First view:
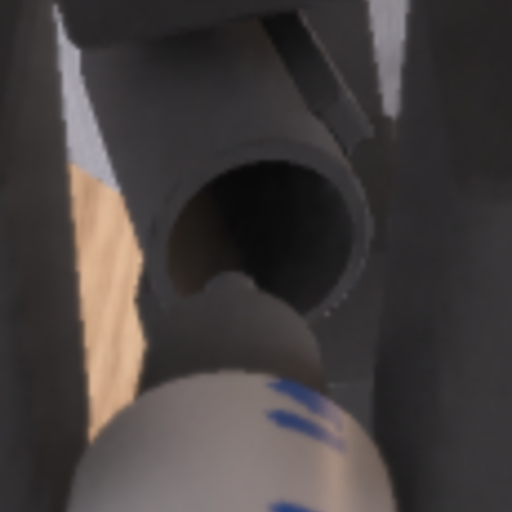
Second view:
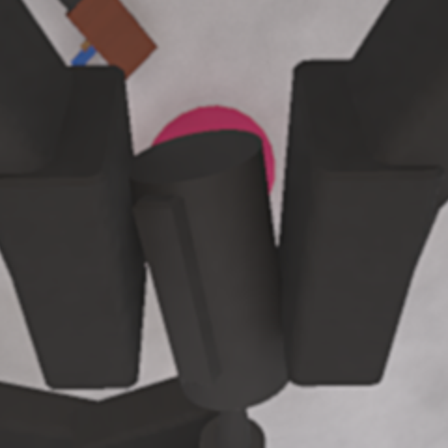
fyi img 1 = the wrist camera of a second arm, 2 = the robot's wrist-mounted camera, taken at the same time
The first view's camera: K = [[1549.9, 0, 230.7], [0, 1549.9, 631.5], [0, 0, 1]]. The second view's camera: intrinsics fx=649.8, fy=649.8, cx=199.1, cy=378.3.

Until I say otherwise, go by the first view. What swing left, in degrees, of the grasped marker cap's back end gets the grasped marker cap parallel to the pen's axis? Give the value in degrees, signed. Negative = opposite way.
-12
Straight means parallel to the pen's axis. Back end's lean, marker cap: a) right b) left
b
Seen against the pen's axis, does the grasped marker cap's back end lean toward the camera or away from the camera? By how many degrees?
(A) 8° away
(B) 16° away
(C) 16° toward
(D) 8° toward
D
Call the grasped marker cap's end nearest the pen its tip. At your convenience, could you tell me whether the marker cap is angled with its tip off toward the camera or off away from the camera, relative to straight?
Away
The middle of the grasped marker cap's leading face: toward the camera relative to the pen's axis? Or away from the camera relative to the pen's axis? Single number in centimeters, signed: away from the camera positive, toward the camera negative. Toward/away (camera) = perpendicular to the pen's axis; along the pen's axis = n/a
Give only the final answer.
-0.01
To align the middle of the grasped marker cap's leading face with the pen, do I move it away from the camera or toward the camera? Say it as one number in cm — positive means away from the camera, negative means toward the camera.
0.01
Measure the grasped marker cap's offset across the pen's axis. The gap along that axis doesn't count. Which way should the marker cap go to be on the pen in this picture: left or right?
left
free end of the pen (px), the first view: (231, 297)
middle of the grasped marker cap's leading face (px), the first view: (260, 249)
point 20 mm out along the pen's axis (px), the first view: (231, 175)
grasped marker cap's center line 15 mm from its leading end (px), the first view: (211, 139)
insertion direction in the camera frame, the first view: [0.00, 0.60, -0.80]
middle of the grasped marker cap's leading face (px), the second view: (237, 375)
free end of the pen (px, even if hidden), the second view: (234, 398)
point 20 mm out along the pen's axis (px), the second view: (236, 286)
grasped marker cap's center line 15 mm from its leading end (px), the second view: (216, 273)
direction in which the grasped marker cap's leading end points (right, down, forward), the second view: [0.19, 0.78, 0.59]
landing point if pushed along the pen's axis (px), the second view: (236, 408)
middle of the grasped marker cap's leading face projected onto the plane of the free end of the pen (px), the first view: (262, 295)
